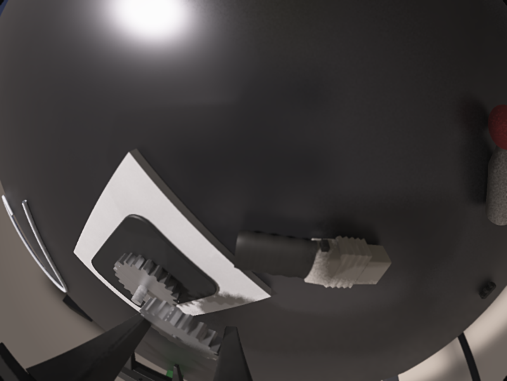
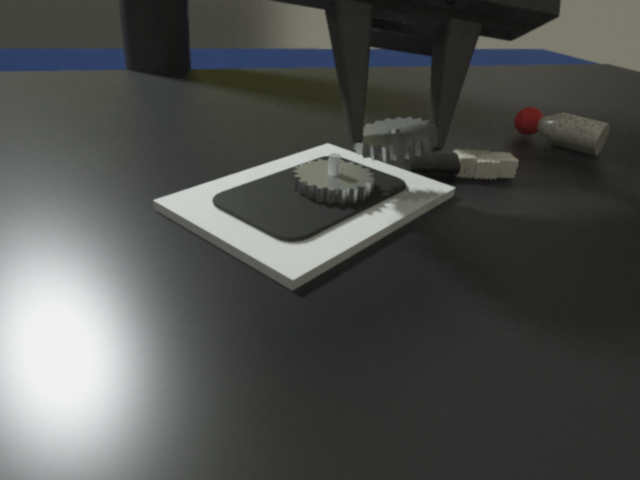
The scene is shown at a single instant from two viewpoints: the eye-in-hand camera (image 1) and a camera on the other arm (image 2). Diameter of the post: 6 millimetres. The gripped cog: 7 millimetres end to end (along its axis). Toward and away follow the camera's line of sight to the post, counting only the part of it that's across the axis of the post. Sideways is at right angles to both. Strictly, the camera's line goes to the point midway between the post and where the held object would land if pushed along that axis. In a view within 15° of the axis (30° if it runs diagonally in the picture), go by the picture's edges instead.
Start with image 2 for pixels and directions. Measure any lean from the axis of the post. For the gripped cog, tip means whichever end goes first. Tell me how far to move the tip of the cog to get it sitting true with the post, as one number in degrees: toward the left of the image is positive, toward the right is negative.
11°
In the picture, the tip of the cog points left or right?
right
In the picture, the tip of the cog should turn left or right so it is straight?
left
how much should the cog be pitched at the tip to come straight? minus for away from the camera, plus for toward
+3°
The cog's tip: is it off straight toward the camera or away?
Away, by 3°.
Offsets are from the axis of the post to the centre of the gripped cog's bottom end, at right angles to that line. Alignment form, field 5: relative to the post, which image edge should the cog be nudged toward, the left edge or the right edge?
Left edge
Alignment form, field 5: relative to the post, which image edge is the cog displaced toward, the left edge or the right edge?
Right edge
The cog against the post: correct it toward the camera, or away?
toward the camera
